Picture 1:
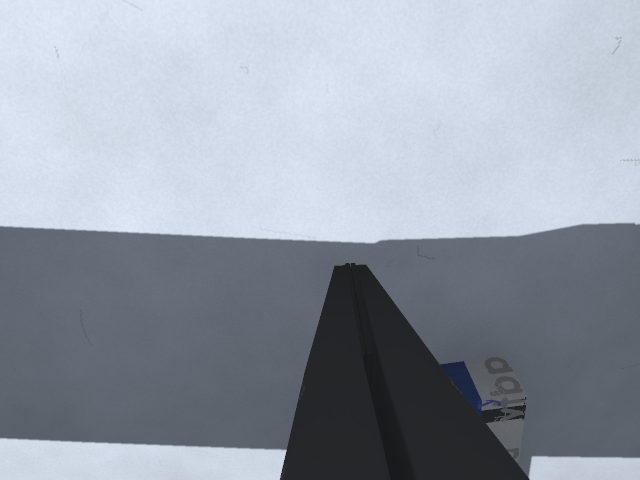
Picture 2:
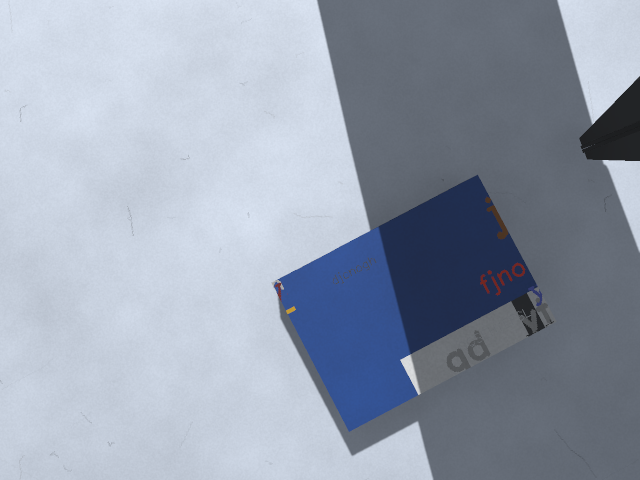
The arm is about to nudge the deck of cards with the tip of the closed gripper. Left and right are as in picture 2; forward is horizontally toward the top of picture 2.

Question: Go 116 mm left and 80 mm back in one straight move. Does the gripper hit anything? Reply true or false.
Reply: true
